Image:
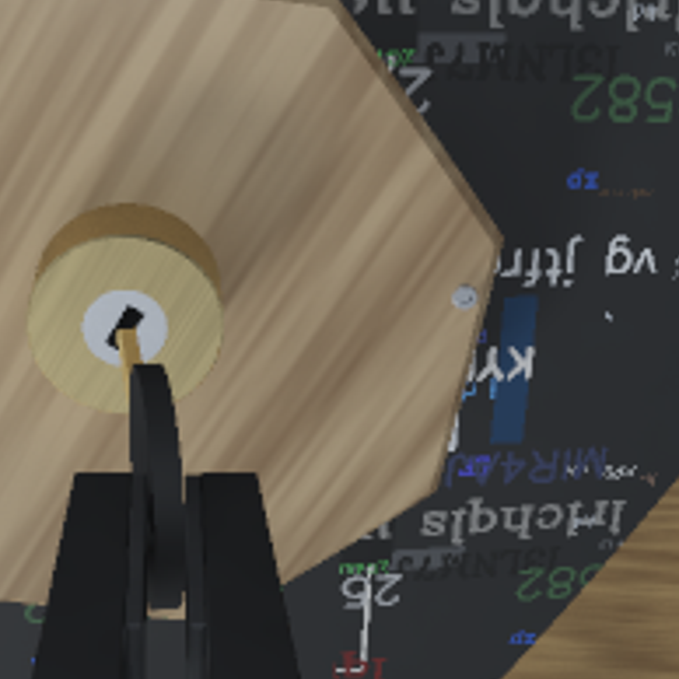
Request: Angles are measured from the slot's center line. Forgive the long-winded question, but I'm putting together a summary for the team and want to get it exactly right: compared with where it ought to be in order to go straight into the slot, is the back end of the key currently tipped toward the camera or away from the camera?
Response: Away

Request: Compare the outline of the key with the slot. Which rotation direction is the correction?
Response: Clockwise

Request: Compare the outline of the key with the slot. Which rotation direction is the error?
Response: Counterclockwise

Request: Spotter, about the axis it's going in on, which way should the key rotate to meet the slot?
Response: Clockwise

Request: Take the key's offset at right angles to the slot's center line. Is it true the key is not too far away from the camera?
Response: Yes

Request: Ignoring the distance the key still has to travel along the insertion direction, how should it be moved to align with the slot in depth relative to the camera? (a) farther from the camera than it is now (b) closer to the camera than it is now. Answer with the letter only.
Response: a

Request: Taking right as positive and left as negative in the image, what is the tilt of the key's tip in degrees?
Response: -8°

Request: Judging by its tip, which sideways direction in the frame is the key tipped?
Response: Left
